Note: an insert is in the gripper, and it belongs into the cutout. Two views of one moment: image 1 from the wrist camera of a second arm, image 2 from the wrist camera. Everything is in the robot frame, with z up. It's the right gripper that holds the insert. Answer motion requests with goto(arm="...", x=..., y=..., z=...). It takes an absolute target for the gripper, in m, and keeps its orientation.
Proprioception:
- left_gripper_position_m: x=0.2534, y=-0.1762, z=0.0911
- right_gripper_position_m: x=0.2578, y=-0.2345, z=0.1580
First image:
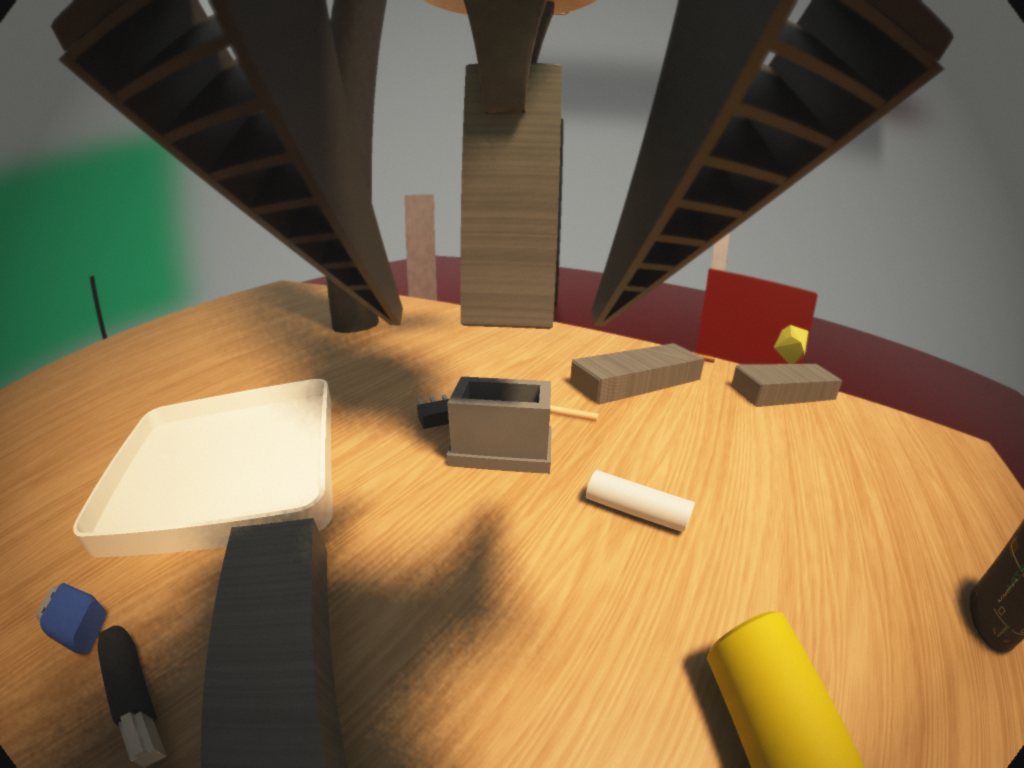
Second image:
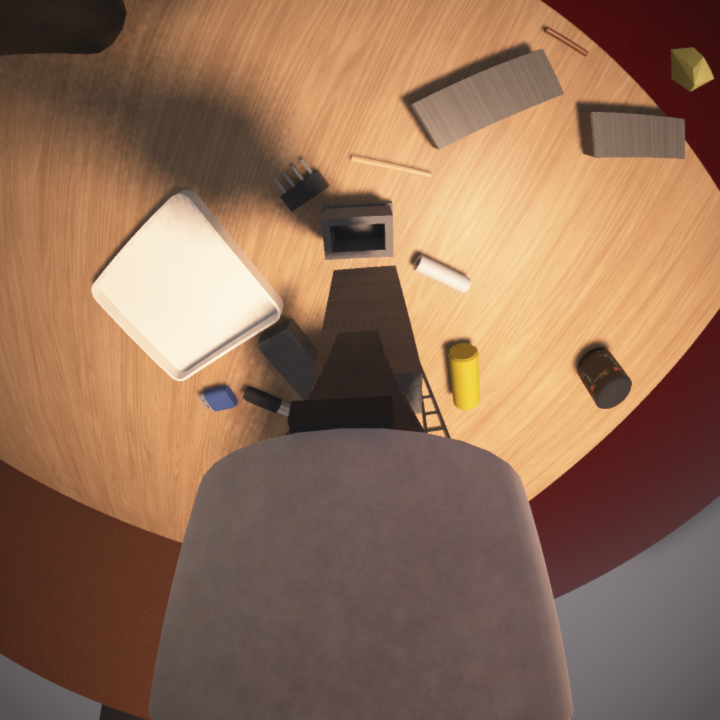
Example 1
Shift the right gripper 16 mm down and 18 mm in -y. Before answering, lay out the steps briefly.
Now at x=0.2578, y=-0.2345, z=0.1580
Move by x=0.0000, y=-0.0180, z=-0.0160
x: 0.2578 + 0.0000 = 0.2578
y: -0.2345 - 0.0180 = -0.2525
z: 0.1580 - 0.0160 = 0.1420
So: goto(arm="right", x=0.2578, y=-0.2525, z=0.1420)
